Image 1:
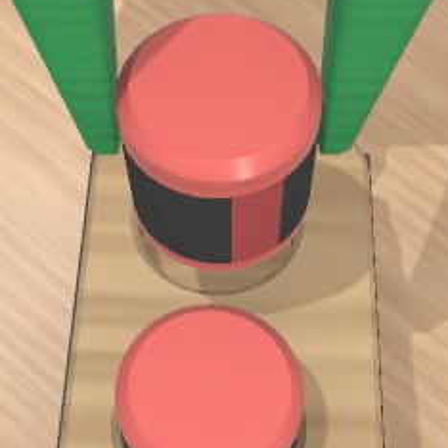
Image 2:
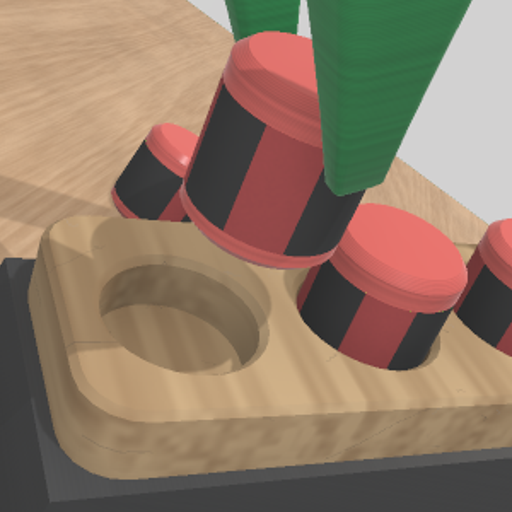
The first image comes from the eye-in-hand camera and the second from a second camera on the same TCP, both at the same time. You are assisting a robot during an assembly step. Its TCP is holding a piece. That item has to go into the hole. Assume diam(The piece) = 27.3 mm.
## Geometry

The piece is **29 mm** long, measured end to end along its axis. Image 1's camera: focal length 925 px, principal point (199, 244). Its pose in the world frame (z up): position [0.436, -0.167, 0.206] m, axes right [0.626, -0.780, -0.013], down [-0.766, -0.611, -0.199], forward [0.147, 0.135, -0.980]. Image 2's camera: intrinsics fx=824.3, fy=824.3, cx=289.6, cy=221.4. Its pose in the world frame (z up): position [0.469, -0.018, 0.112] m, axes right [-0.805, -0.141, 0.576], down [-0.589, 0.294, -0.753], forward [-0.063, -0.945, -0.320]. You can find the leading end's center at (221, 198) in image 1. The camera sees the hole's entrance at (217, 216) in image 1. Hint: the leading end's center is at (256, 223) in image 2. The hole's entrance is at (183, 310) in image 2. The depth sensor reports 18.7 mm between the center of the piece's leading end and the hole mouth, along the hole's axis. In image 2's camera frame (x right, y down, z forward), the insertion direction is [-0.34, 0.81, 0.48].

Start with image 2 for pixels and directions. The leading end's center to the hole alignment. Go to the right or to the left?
left
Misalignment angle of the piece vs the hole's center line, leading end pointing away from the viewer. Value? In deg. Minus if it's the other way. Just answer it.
+1.2
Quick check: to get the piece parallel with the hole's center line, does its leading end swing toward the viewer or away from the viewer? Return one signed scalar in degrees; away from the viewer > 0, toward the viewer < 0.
-1.2
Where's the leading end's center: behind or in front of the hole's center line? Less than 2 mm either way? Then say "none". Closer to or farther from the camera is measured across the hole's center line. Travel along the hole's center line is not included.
behind
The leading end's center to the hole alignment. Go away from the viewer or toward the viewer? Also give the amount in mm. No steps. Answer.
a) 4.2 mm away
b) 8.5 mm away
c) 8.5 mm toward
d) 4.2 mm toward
d
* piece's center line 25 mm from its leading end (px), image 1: (218, 102)
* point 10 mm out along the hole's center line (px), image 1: (218, 186)
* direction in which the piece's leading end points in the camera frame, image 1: [0.03, 0.46, 0.89]
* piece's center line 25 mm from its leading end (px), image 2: (312, 93)
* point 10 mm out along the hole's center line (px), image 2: (200, 264)
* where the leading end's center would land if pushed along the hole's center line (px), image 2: (222, 308)
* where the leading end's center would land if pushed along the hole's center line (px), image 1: (218, 253)
